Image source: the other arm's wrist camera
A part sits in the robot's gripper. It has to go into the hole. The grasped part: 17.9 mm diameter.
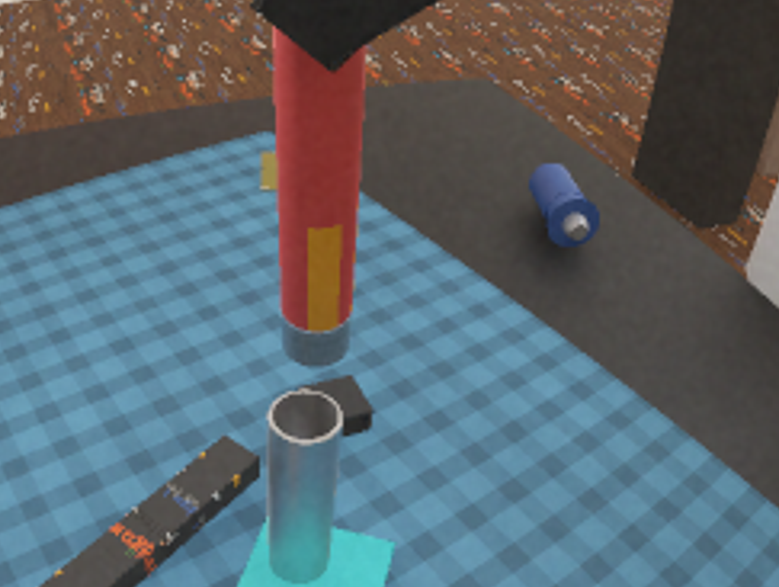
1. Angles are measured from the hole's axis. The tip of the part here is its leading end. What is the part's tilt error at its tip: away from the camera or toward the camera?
The tip is off by 8° away from the camera.
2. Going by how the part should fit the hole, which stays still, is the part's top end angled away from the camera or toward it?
The top end is angled 8 degrees toward the camera.
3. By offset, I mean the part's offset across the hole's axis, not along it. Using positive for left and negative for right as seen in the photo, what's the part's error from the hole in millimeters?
-1.9 mm
